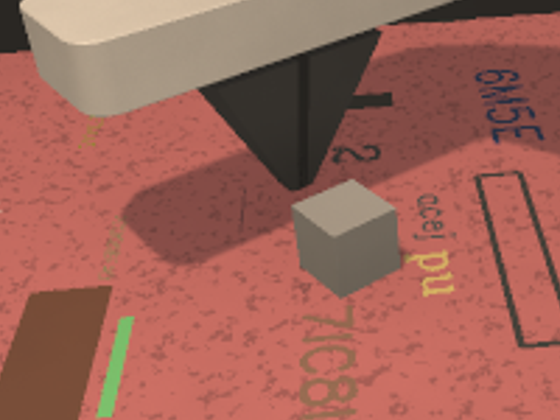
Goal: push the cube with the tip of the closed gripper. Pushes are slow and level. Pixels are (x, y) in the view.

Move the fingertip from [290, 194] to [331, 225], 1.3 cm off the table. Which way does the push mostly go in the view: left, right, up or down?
right

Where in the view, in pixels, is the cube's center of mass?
[346, 237]

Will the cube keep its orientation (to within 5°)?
Yes
